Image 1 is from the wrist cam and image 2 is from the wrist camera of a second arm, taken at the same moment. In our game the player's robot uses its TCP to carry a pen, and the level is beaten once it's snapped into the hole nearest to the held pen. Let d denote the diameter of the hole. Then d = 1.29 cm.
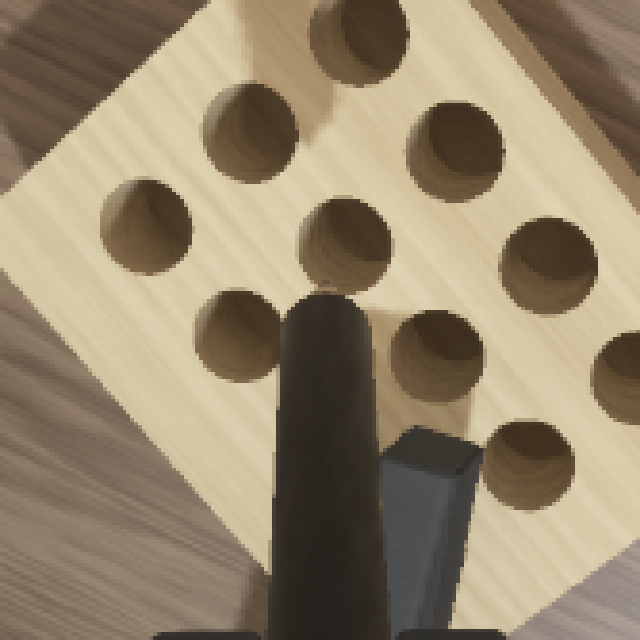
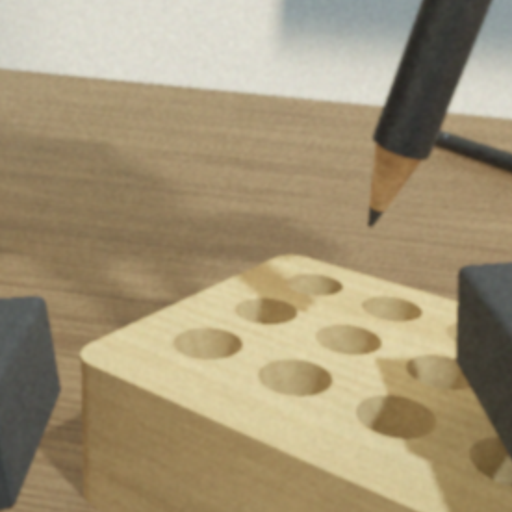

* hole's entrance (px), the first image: (344, 246)
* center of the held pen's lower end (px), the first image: (325, 285)
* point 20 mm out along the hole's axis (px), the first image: (318, 274)
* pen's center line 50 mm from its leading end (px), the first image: (327, 469)
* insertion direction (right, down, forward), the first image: [0.16, -0.34, 0.93]
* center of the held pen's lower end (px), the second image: (370, 226)
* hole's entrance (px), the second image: (348, 339)
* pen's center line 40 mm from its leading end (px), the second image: (454, 5)
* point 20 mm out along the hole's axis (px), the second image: (359, 240)
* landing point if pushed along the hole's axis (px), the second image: (356, 340)
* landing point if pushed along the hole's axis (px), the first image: (354, 252)
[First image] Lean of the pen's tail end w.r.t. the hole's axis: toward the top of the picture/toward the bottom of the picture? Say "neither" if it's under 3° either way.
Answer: down
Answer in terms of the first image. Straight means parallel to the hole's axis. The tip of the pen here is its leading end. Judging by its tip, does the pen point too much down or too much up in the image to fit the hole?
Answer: up
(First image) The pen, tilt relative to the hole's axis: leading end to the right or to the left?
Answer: left
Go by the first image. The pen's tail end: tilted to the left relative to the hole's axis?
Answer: no
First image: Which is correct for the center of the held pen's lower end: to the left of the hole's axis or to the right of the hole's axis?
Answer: right
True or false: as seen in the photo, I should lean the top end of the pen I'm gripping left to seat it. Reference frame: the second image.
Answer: True
